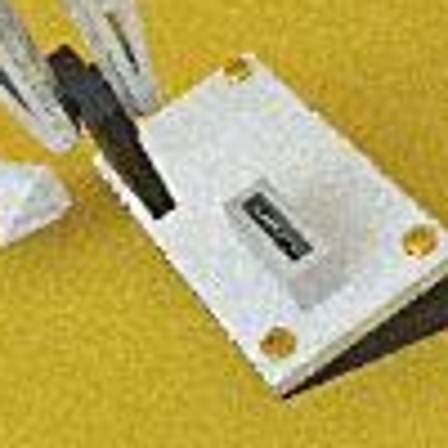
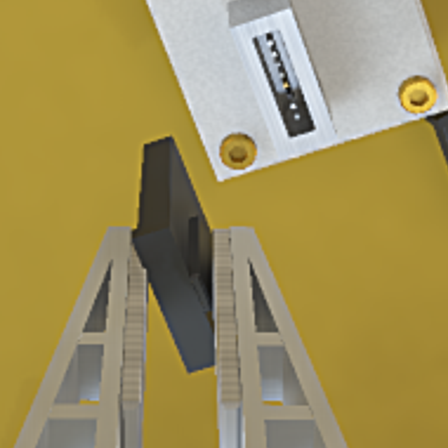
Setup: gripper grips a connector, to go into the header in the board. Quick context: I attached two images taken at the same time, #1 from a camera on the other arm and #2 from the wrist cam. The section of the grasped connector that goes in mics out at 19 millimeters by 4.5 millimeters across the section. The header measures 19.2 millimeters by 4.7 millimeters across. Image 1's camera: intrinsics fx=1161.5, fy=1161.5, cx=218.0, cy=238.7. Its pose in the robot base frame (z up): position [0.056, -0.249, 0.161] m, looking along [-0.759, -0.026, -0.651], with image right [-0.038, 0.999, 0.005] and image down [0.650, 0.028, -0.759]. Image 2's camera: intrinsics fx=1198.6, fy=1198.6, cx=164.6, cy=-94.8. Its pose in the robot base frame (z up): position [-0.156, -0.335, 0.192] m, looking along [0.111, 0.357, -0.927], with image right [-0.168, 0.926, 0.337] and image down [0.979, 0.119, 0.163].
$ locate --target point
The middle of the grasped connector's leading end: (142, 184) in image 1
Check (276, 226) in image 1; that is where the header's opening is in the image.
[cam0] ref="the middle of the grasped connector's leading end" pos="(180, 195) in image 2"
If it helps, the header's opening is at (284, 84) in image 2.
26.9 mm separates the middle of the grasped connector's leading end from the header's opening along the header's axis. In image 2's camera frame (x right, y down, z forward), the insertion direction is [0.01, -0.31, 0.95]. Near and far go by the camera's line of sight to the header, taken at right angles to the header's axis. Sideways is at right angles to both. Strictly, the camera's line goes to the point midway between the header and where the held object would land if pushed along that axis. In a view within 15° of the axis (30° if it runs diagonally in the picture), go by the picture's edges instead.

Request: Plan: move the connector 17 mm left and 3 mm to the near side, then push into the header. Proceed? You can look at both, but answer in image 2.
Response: No. That move goes the wrong way. Move the connector 17 mm right and 3 mm to the near side. Then slide it straight in.
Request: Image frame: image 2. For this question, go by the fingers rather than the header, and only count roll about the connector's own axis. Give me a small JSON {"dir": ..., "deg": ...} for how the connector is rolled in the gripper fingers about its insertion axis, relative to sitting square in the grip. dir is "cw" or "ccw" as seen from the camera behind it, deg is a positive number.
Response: {"dir": "ccw", "deg": 20}
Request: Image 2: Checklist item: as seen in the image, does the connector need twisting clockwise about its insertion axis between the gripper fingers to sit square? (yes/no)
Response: Yes
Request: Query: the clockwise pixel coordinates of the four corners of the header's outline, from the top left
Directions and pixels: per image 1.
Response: (239, 205), (259, 190), (314, 248), (293, 264)
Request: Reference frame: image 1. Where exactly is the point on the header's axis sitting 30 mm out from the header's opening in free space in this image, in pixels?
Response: (224, 118)
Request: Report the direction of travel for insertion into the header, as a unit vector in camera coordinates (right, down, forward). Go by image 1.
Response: [0.32, 0.59, 0.74]
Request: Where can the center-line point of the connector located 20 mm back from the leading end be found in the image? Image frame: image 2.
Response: (179, 278)
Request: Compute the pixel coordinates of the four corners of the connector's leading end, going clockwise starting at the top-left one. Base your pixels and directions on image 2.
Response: (142, 143), (172, 134), (217, 245), (188, 254)
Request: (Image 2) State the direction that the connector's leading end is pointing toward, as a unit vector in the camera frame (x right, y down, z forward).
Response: [0.02, -0.30, 0.95]
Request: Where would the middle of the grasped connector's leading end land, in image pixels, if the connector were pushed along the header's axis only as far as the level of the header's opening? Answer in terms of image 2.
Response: (180, 107)
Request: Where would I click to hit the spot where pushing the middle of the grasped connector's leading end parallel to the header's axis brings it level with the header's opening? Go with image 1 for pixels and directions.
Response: (195, 274)
